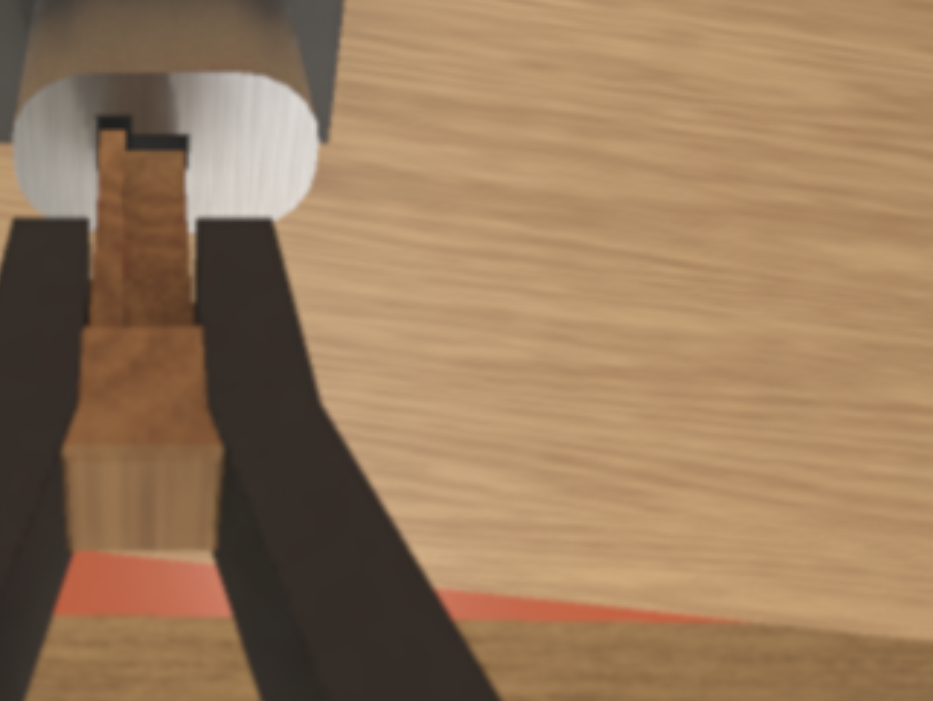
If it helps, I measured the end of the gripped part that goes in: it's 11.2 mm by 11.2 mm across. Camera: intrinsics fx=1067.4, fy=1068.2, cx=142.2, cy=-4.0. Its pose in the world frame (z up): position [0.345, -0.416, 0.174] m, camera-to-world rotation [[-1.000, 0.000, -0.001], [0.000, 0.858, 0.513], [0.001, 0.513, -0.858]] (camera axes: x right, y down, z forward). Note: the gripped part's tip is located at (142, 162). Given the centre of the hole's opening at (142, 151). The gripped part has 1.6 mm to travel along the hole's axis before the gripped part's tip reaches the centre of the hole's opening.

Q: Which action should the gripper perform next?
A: It's lined up and straight, so guide it straight in.
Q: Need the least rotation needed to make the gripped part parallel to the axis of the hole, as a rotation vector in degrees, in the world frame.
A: [0, 0, 0]
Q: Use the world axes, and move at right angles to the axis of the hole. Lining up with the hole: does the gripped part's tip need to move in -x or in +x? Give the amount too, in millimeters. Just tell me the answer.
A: 0.0 mm
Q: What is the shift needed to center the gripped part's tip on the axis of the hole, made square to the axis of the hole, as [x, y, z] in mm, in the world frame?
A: [0.0, -0.4, 0.0]
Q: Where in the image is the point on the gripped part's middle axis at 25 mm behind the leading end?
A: (142, 302)
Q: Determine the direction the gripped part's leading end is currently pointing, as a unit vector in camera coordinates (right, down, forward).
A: [0.00, -0.51, 0.86]
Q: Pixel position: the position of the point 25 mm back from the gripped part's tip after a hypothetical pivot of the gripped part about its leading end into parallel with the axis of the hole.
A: (142, 302)
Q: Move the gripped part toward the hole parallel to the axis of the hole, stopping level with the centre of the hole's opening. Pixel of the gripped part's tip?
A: (142, 154)
